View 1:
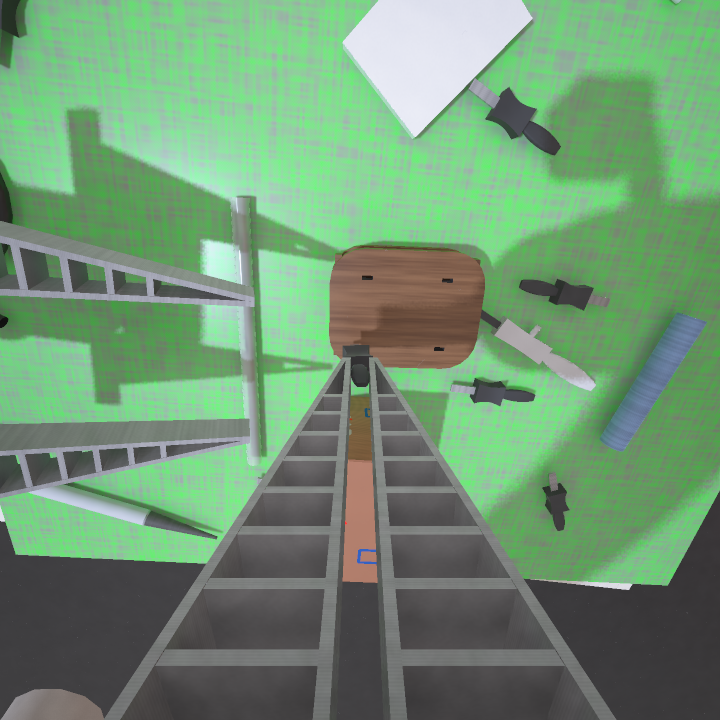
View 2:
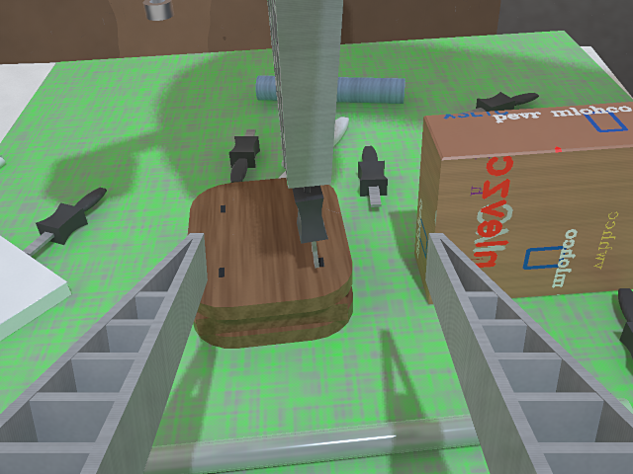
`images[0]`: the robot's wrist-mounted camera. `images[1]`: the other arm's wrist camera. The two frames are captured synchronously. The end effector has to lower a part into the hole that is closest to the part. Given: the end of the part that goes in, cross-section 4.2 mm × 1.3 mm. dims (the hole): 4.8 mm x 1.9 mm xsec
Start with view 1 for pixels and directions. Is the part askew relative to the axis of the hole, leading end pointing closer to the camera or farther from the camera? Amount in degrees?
2° farther
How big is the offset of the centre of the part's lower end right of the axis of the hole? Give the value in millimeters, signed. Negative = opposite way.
-4.5
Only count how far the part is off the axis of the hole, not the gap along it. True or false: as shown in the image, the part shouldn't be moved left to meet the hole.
True
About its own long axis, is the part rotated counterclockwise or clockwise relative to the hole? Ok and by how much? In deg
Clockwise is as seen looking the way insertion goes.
2° counterclockwise
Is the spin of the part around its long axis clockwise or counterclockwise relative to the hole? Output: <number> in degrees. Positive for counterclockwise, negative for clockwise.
+2
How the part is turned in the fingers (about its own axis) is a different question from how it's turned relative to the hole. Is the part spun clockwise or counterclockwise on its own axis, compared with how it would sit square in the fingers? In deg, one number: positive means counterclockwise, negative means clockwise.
0
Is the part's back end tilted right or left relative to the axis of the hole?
Right
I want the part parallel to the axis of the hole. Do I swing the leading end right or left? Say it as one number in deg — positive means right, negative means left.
+3
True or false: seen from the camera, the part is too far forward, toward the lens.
True
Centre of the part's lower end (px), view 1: (354, 345)
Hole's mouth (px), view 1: (364, 347)
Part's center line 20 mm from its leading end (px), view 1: (357, 359)
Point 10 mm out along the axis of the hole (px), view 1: (364, 354)
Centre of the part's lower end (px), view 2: (316, 263)
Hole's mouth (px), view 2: (321, 262)
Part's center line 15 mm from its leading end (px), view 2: (311, 225)
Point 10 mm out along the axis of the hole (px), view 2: (319, 238)
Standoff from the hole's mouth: 3.6 mm
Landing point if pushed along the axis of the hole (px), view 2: (316, 272)
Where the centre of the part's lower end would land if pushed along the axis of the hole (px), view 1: (354, 342)
